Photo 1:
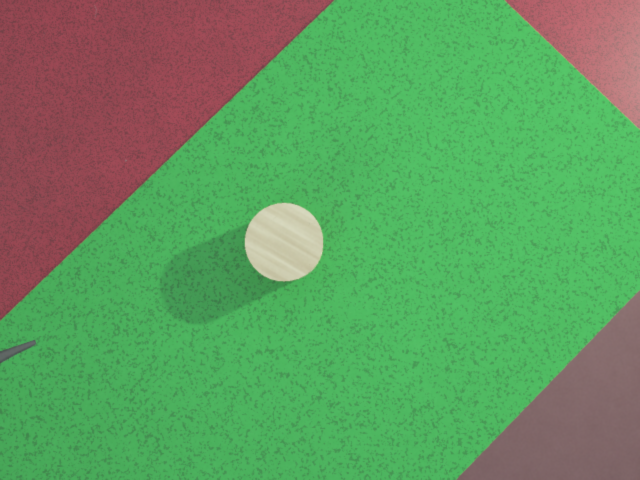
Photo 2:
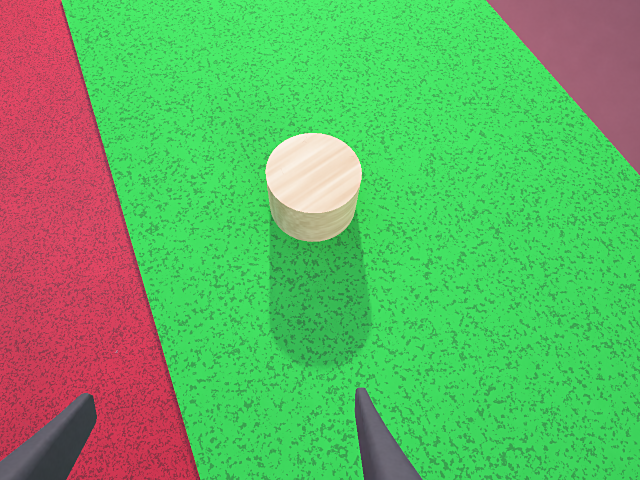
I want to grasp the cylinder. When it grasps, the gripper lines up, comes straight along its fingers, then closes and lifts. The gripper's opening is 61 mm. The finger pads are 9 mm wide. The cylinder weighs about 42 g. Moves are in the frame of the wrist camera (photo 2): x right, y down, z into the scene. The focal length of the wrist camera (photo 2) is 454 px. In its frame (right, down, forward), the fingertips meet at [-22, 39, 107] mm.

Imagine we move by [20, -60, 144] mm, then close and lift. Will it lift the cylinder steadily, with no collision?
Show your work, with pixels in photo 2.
Open fingertips: [261, 201] and [371, 201]
Their height above the table: 20 mm
Way in: clear.
The fingers overlap it by 20 mm from their tips.
Width at the pads: 47 mm
Once gripped, the pads press on it about 20° from head-on.
Weight: about 42 g
Center of mass: [313, 188]
The pads can hold that.
Answer: Yes.
